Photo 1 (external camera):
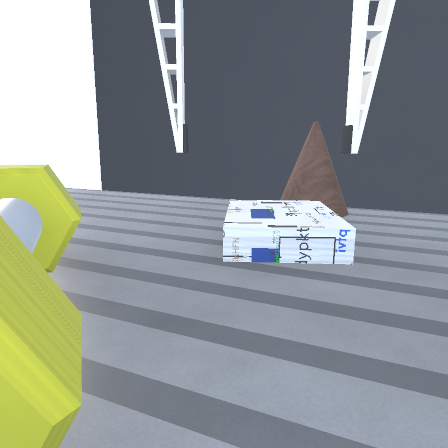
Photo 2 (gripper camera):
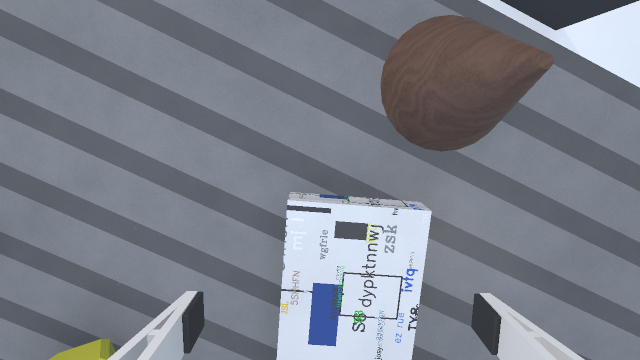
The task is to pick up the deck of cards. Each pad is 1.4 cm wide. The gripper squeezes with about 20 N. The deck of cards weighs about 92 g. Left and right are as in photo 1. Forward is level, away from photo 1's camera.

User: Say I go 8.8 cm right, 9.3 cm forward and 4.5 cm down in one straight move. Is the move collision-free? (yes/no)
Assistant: no
